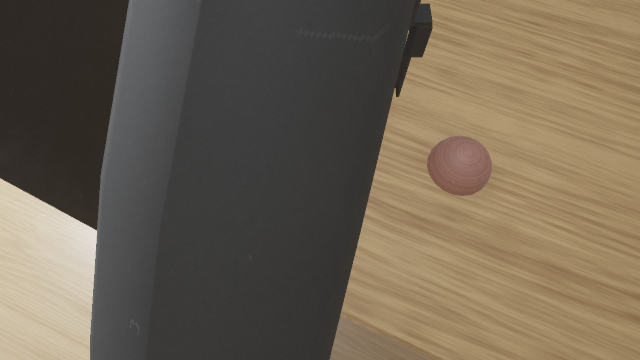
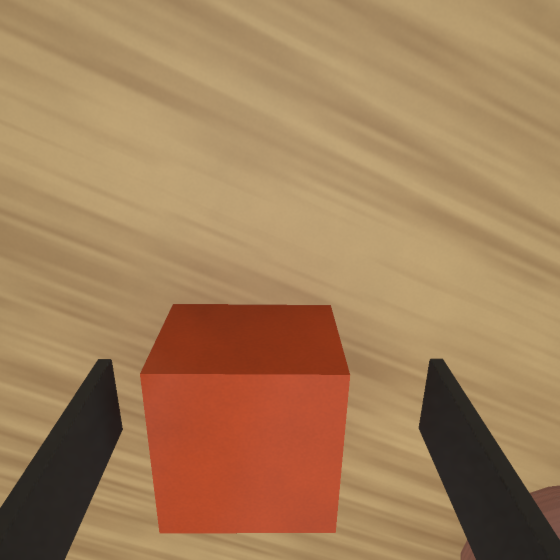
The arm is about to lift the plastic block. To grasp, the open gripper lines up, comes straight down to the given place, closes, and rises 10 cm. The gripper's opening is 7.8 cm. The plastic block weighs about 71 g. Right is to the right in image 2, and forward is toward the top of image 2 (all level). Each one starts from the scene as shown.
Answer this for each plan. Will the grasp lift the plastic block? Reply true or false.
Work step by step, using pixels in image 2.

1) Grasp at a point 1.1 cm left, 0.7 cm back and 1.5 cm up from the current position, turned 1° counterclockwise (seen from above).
Open fingertips: (55, 465) and (393, 457)
Their height above the table: 3.8 cm
Way in: clear.
Between the pads: nothing. They close 0.3 cm short of it.
Answer: false

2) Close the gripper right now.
Open fingertips: (118, 393) and (422, 393)
Their height above the table: 2.2 cm
Way in: clear.
The fingers overlap it by 1.3 cm from their tips.
Width at the pads: 4.6 cm
Once gripped, the pads press on it head-on.
Weight: about 71 g
Center of mass: (250, 412), 1.0 cm horizontally from the middle of where it's gripped
The pads can hold that.
Answer: true

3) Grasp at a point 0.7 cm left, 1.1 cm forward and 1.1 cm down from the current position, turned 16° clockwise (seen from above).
Open fingertips: (100, 298) and (380, 367)
Their height above the table: 1.1 cm
Way in: clear.
The fingers overlap it by 2.4 cm from their tips.
Width at the pads: 4.9 cm
Once gripped, the pads press on it about 10° from head-on.
Weight: about 71 g
Center of mass: (250, 412), 2.0 cm horizontally from the middle of where it's gripped
The pads can hold that.
Answer: true
